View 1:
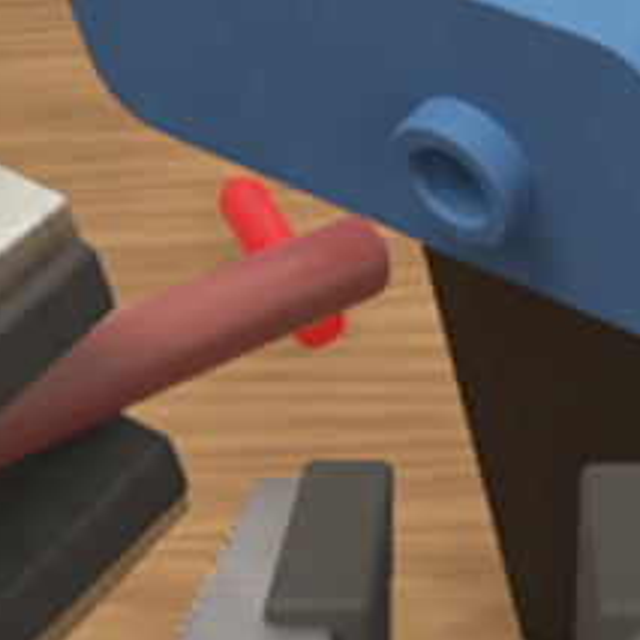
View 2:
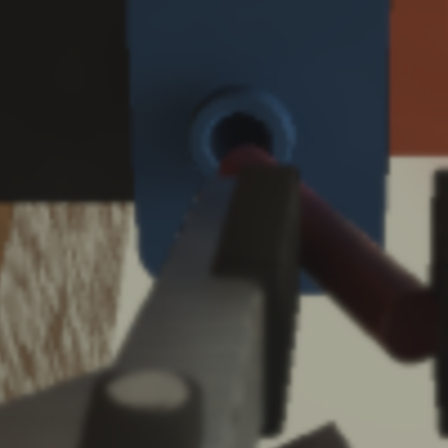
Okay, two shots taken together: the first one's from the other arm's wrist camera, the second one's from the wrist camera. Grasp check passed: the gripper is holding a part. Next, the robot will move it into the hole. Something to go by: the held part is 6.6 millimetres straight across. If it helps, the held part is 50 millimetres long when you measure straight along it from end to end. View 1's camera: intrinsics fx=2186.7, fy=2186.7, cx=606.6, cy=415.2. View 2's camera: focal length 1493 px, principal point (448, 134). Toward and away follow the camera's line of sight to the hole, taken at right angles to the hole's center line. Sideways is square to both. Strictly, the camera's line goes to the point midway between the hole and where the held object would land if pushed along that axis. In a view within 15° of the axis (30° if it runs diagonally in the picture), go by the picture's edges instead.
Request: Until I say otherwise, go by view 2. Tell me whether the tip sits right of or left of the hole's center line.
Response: right
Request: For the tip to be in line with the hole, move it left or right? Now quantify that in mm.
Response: 1.6 mm left
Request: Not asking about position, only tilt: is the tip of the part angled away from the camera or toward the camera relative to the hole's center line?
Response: away
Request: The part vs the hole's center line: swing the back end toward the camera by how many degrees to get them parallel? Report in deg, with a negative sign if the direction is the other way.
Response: -8.2
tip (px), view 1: (362, 255)
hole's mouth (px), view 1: (448, 187)
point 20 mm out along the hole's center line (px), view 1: (288, 344)
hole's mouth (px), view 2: (238, 143)
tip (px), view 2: (244, 173)
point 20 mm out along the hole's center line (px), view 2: (222, 198)
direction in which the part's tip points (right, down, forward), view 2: [-0.41, -0.24, 0.88]
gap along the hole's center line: 10.7 mm
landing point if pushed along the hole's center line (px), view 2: (252, 145)
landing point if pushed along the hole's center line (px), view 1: (446, 173)
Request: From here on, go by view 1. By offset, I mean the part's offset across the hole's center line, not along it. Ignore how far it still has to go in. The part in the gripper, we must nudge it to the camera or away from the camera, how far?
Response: Away from the camera, 1.3 mm.
